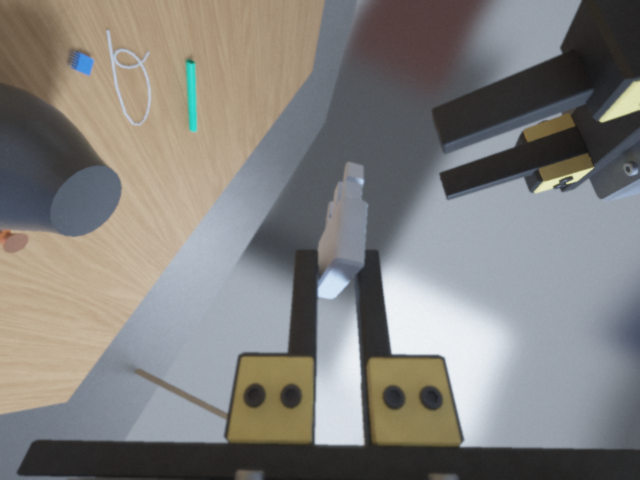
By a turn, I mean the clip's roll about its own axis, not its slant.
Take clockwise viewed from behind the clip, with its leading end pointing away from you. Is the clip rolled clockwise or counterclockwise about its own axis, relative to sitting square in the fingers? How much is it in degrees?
13 degrees clockwise

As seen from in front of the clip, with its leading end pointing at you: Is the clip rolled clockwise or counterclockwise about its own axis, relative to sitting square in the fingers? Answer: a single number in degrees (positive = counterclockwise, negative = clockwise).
+13

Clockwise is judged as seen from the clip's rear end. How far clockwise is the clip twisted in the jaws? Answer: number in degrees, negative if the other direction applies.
+13
